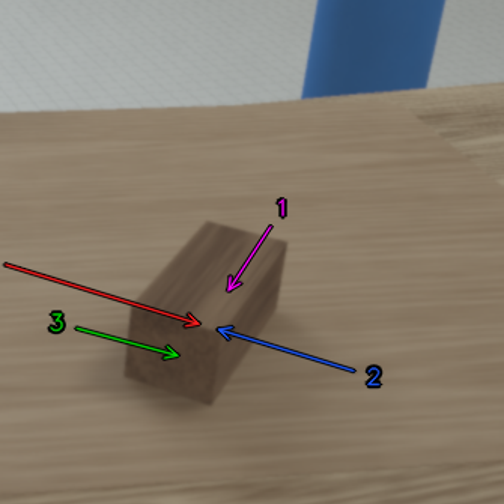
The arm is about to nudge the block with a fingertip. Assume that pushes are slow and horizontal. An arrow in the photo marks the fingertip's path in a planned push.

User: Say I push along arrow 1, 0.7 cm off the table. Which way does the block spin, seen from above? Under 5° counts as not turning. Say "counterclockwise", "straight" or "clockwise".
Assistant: straight
